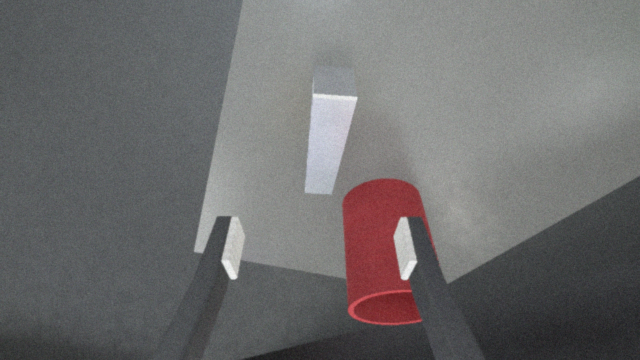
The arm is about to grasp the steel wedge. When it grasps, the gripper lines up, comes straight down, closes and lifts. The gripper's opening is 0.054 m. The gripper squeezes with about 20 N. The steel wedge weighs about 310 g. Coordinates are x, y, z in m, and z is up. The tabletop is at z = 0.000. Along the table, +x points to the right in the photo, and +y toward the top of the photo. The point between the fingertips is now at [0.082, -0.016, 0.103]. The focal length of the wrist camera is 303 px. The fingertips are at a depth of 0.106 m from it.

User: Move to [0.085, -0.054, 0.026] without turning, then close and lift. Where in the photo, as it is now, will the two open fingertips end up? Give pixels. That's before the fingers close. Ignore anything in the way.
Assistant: [279, 153] and [368, 153]

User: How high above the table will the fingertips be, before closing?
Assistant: 0.026 m

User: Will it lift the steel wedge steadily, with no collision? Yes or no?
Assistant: No

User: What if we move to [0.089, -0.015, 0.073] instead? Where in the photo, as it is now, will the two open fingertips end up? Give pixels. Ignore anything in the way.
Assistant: [268, 162] and [400, 163]

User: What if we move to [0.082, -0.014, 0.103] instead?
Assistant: [240, 222] and [397, 223]

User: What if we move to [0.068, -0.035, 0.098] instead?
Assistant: [217, 242] and [351, 242]

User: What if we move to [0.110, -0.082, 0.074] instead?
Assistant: [319, 246] and [414, 246]

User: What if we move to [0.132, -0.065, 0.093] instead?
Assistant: [365, 264] and [475, 265]

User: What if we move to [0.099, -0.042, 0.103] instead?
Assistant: [294, 259] and [426, 260]

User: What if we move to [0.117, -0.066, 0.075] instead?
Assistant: [333, 233] and [435, 233]
